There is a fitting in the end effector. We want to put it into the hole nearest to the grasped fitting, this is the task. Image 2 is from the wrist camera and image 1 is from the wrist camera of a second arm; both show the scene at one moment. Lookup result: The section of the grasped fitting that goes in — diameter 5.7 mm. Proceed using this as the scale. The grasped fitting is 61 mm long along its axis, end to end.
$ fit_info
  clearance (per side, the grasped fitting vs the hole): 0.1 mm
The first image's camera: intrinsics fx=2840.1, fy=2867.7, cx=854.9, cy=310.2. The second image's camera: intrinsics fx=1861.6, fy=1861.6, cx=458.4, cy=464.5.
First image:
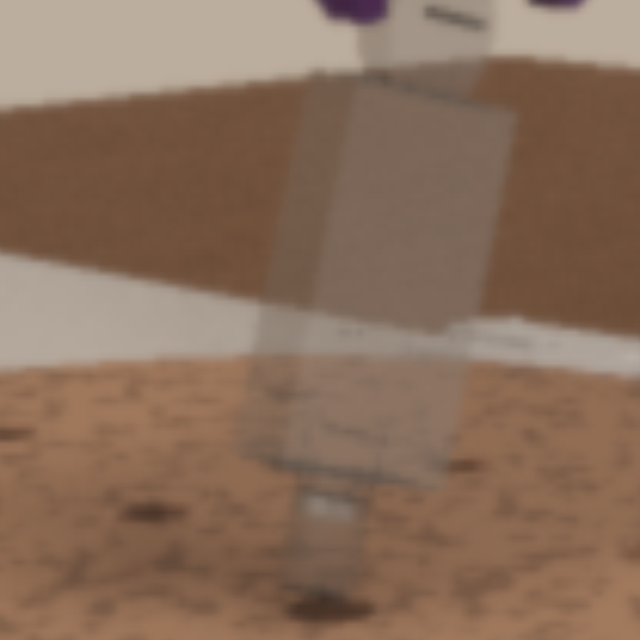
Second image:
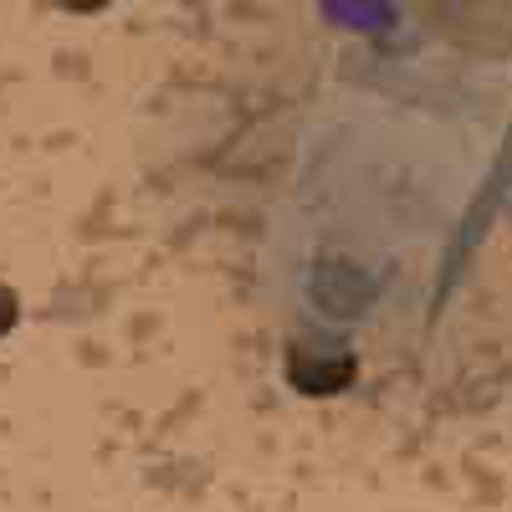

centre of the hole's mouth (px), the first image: [330, 610]
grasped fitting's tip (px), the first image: [313, 591]
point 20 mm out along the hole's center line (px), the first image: [323, 333]
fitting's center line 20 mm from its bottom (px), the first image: [368, 316]
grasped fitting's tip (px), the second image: [323, 331]
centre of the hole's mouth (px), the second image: [320, 362]
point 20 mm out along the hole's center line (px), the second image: [300, 230]
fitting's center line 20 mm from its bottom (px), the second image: [383, 200]
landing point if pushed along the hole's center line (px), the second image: [324, 336]
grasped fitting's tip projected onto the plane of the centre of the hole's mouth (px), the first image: [314, 603]
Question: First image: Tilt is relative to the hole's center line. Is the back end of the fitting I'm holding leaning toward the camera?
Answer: No.
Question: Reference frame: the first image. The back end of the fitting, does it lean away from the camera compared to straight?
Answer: Yes
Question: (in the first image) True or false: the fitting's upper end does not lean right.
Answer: false
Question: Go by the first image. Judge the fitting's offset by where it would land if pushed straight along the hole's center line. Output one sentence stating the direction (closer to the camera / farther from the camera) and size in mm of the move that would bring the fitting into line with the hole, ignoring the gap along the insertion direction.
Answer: Move it 2.0 mm closer to the camera.
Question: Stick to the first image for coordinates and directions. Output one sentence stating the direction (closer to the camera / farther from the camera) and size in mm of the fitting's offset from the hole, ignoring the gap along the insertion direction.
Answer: The fitting is 2.0 mm farther from the camera.
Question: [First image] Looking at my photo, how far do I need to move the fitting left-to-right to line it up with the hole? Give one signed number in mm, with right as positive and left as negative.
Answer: +1.1 mm
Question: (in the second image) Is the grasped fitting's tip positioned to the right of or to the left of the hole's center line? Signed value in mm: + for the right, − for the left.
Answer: 0.6
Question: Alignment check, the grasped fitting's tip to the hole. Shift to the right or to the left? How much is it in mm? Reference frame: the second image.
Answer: 0.6 mm left
